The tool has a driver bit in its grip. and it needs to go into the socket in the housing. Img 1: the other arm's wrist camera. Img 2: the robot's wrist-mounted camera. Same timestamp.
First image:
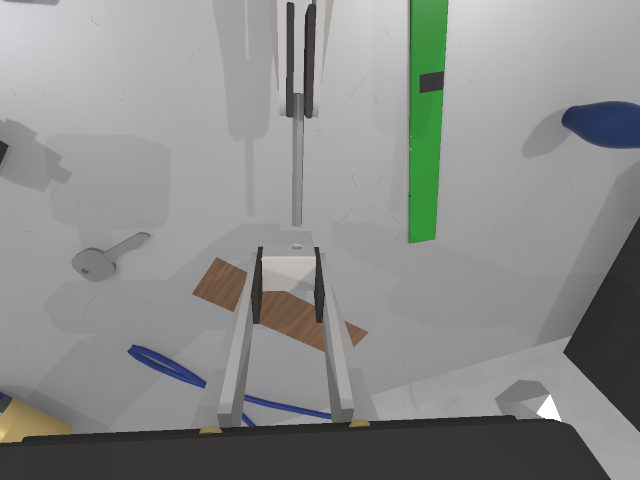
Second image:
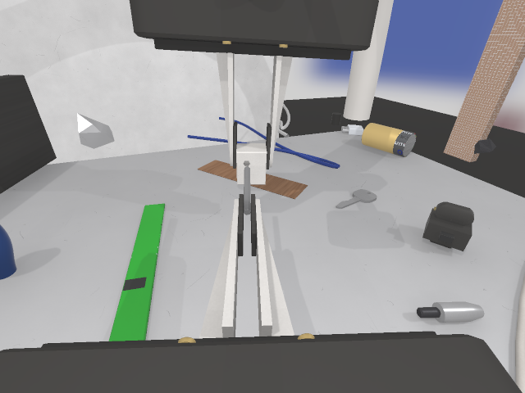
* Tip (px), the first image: (296, 225)
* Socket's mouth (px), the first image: (296, 246)
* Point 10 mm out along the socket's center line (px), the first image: (297, 225)
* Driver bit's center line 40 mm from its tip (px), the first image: (298, 120)
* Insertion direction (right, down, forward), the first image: [-0.05, 0.91, 0.42]
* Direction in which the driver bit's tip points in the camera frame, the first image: [-0.04, 0.91, 0.42]
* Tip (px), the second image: (247, 168)
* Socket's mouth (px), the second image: (246, 164)
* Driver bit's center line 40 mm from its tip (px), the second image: (247, 202)
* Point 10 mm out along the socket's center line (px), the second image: (246, 170)
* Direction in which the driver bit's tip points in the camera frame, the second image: [-0.05, -0.57, 0.82]
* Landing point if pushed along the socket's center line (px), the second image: (247, 161)
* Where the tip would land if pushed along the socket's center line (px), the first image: (296, 249)
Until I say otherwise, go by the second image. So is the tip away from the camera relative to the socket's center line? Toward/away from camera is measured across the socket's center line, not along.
No
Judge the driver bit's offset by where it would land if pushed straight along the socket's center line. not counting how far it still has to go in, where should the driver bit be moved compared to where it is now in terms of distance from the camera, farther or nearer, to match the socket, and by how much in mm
farther, 2 mm
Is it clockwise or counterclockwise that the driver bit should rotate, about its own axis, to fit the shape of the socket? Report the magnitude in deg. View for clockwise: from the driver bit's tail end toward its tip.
Unclear from this view: probably between 25° clockwise and 19° counterclockwise. I'd look again from closer, or from another side.
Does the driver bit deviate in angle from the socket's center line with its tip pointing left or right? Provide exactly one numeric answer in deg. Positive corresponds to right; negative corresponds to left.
0
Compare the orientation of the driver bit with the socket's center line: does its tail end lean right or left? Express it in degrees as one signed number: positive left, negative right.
0
